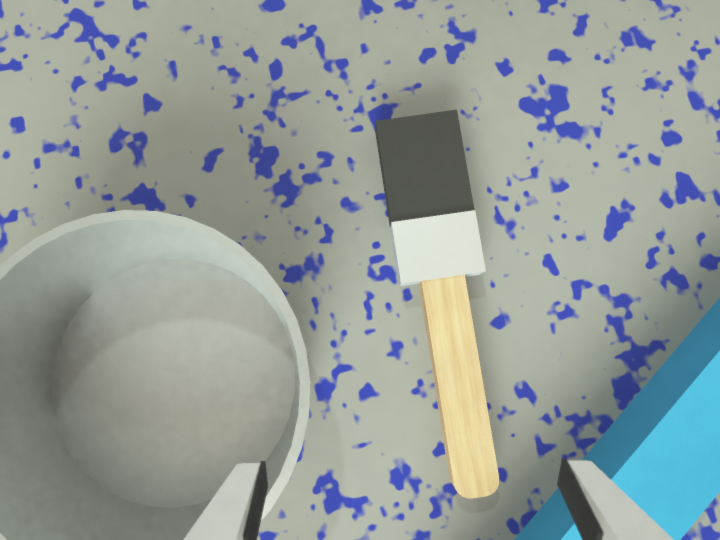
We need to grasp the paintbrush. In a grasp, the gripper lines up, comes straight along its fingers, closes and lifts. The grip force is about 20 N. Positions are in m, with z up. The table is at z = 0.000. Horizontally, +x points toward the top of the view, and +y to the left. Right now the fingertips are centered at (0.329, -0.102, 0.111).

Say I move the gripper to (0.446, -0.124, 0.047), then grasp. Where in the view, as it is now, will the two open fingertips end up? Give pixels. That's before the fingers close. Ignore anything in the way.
(367, 88) and (536, 86)

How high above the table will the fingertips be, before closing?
0.047 m

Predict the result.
The fingers miss it, and close on air.

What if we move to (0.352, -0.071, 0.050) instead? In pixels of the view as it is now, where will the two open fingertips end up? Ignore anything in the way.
(208, 350) and (391, 349)

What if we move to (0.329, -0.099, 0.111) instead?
(248, 473) and (540, 470)
